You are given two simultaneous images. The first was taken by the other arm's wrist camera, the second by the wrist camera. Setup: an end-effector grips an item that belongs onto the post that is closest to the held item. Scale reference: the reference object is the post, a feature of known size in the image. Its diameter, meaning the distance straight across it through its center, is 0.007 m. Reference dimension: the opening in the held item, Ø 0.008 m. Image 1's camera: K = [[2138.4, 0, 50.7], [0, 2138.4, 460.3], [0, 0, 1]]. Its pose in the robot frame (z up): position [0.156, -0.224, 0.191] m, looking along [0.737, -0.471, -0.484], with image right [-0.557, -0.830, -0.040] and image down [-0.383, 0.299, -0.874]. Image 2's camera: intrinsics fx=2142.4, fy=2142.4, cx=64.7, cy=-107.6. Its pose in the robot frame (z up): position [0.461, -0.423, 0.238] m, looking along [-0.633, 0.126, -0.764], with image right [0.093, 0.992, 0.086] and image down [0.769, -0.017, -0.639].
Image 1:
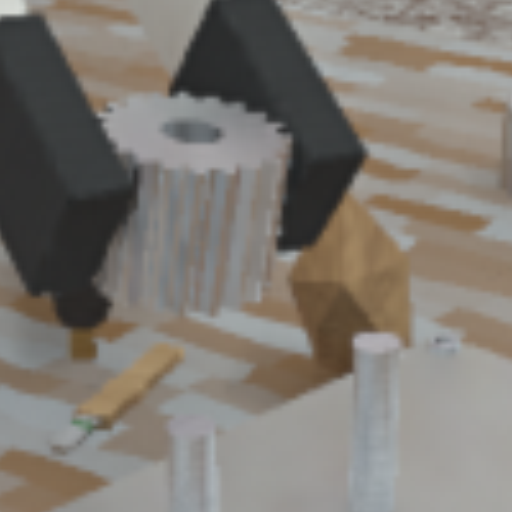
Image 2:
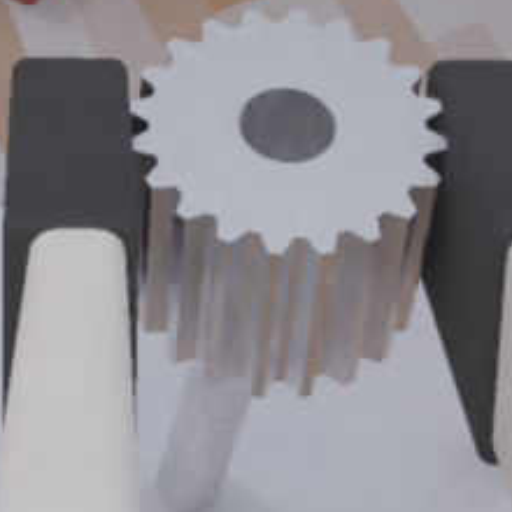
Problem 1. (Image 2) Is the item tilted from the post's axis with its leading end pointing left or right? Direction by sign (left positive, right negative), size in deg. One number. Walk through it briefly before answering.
Leading end at (269, 271)
20 mm back along its center line: (286, 127)
If it were straight, that would be at (308, 147)
The difference has a component of 26.6 px left
At about 12.36 px/mm, that's 26.6 / 12.36 = 2.2 mm
Its top leans asin(2.2 / 20) = 6° that way, so its leading end points right
So: -6

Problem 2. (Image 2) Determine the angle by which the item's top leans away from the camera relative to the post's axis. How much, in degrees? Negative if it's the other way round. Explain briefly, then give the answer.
If it were straight, the item would be seen about 32° from end-on
It's seen about 36° from end-on
Its top leans 36 - 32 = 4° away from the camera, so its leading end points toward the camera
So: +4

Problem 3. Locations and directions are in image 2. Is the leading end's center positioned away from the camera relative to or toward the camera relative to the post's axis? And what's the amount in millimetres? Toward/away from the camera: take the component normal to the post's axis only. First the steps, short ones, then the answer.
Image 2: leading end at (269, 271), post at (226, 360)
Image 1: leading end at (174, 271), post at (190, 426)
Let g be the gap along the axis, d the offset away from image 2's camera, and s the offset to the right in image 2
s ≈ 1.4 mm
In image 2 it looks 8.5 mm out along the axis: 0.49 g + 0.87 d - 0.01 s = 8.5
In image 1 it looks 20.8 mm out along the axis: 0.88 g - 0.46 d - 0.11 s = 20.8
Solving: g = 22.3 mm, d = -2.8 mm
So: Toward, 2.8 mm
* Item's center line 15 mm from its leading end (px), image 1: (187, 169)
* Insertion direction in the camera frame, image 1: [0.04, 0.87, 0.48]
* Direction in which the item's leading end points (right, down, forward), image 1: [-0.08, 0.85, 0.53]
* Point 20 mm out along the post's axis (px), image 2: (258, 255)
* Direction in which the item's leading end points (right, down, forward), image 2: [-0.01, 0.72, 0.70]
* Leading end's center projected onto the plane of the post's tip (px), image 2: (232, 388)
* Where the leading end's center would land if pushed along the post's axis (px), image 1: (176, 418)

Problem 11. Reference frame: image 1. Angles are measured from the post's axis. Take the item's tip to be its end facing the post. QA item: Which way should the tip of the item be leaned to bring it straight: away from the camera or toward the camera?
The tip should be leaned 3° toward the camera.

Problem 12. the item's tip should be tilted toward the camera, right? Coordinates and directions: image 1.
yes
